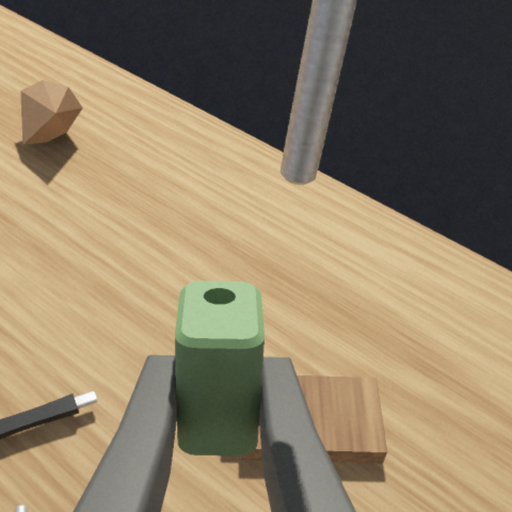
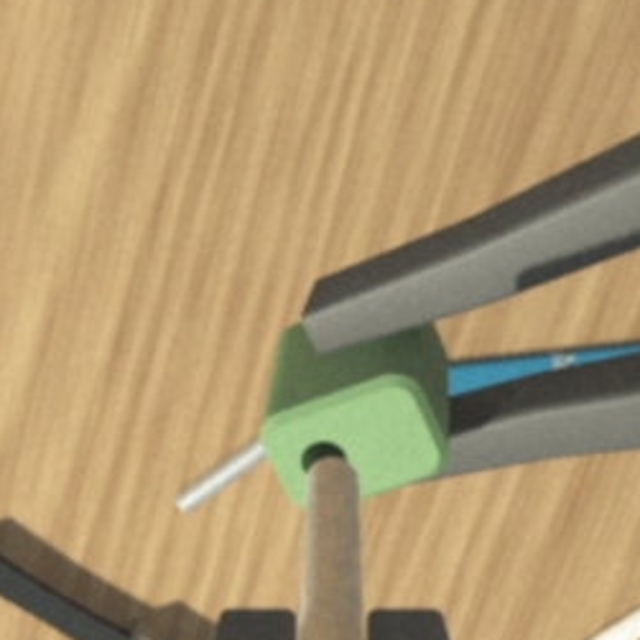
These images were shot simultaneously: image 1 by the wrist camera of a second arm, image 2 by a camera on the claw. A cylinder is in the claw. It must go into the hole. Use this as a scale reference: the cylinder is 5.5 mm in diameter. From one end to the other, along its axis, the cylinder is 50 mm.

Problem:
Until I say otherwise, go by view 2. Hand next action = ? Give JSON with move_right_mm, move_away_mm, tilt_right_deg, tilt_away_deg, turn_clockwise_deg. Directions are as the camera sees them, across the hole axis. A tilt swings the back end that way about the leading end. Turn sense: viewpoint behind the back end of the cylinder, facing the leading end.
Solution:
{"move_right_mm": -1.1, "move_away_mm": 13.7, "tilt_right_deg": -3, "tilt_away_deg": 8, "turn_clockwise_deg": 0}
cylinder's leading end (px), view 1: (297, 178)
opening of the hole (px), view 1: (219, 296)
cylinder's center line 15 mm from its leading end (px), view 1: (317, 79)
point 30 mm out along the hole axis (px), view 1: (222, 131)
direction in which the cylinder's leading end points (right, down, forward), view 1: [-0.14, 0.77, 0.63]
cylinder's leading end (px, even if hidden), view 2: (332, 478)
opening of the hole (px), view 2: (324, 461)
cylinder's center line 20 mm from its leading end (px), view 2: (331, 565)
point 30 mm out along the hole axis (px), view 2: (306, 607)
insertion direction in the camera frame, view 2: [0.02, -0.57, 0.82]
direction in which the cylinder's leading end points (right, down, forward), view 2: [-0.05, -0.45, 0.89]
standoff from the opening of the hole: 25.5 mm
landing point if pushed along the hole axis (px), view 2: (345, 364)
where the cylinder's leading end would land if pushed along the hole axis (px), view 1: (285, 320)
